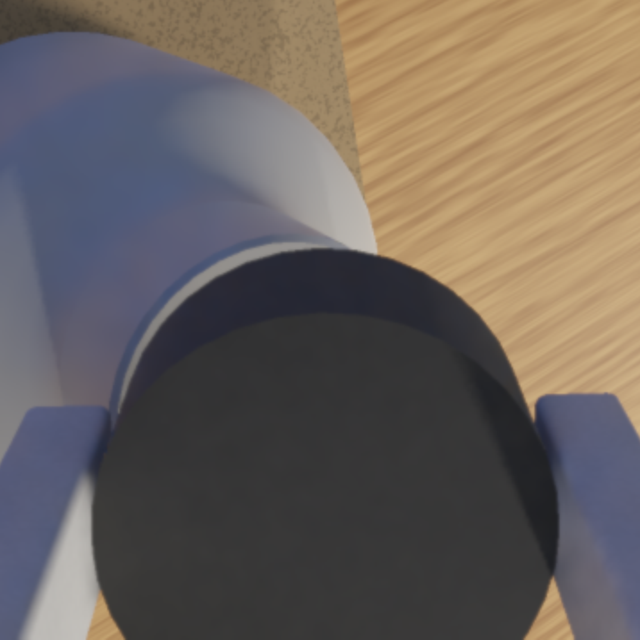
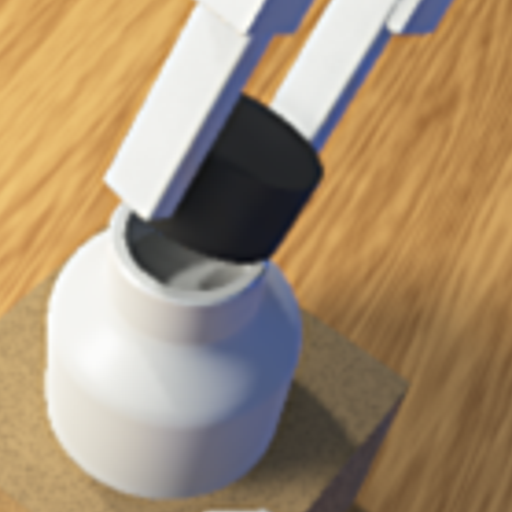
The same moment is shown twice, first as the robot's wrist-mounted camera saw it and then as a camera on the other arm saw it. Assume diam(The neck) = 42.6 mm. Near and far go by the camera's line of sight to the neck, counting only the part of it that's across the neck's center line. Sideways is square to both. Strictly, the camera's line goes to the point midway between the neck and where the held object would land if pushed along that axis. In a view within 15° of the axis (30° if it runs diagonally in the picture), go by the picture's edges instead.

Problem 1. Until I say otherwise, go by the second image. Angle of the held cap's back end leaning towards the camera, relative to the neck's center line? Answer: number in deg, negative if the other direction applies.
-21
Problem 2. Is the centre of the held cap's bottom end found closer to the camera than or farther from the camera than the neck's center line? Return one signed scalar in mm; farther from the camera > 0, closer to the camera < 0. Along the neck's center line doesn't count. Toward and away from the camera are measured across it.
0.1
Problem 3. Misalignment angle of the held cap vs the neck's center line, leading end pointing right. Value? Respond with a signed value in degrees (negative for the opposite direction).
-18
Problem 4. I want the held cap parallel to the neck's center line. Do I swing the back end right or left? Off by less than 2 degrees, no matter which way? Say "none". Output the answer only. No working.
Left
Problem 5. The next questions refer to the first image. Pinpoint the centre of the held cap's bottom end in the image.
[324, 440]
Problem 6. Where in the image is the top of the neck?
[274, 401]
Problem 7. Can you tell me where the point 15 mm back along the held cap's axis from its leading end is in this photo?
[325, 497]
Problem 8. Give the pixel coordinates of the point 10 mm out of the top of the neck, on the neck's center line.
[311, 430]
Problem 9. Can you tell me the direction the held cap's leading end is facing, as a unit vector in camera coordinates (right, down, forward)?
[-0.02, -0.25, 0.97]
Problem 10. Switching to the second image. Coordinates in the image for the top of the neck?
[191, 237]
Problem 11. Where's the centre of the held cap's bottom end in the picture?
[196, 204]
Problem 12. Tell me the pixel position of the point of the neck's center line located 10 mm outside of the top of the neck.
[195, 212]
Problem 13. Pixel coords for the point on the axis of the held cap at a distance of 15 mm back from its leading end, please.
[224, 157]
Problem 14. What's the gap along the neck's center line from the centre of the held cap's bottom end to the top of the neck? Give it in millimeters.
13.2 mm
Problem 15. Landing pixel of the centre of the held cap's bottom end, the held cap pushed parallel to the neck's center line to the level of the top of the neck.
[191, 236]
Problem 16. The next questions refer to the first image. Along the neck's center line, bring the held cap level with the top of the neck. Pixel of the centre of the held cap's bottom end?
[273, 402]
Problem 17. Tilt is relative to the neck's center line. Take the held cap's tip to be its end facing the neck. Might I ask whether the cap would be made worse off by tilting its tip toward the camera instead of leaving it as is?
No
